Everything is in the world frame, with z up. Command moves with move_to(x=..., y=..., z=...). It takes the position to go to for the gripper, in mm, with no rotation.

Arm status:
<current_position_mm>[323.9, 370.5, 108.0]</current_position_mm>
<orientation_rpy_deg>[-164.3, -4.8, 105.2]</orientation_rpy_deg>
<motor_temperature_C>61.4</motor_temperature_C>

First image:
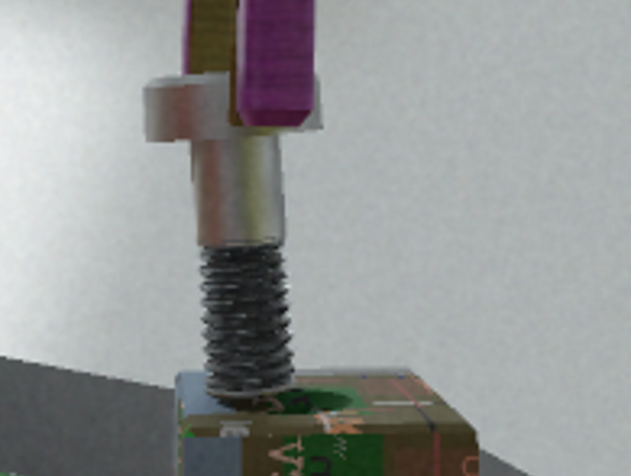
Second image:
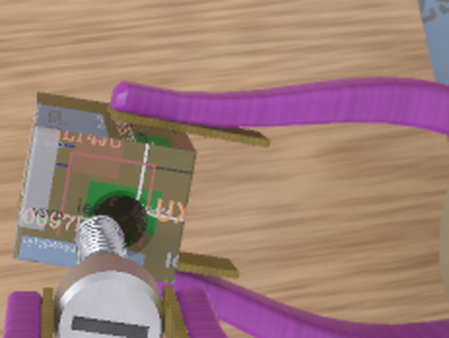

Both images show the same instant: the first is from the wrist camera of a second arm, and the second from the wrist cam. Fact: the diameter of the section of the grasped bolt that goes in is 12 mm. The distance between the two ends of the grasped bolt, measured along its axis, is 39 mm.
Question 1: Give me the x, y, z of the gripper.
[323.9, 370.5, 108.0]
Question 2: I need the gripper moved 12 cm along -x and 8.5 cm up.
move_to(x=203.9, y=370.5, z=193.0)
